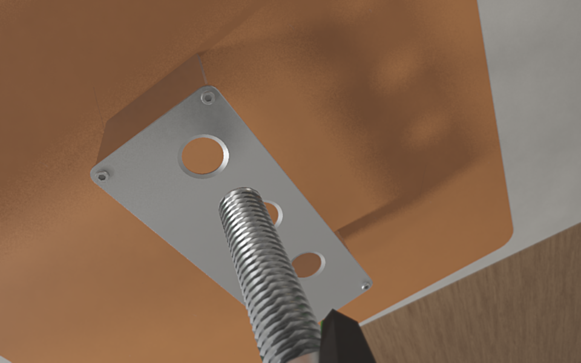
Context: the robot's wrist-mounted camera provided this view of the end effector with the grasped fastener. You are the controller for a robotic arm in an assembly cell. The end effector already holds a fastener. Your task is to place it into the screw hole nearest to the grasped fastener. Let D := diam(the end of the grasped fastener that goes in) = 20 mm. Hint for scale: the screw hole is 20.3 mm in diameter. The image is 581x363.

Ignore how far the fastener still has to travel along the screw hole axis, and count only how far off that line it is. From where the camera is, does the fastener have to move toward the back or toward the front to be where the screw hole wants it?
front
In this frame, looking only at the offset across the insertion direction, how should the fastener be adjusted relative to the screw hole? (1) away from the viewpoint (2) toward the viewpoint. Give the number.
2
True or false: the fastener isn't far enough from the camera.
False
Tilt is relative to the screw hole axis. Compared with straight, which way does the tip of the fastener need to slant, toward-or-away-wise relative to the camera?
Away from the camera
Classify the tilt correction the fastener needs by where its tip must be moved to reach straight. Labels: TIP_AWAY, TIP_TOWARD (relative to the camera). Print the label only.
TIP_AWAY
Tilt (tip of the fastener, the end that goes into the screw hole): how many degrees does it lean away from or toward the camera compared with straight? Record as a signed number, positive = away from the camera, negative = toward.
-2°
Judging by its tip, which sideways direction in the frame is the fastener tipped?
Left
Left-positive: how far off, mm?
-11.3 mm
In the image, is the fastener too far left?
No
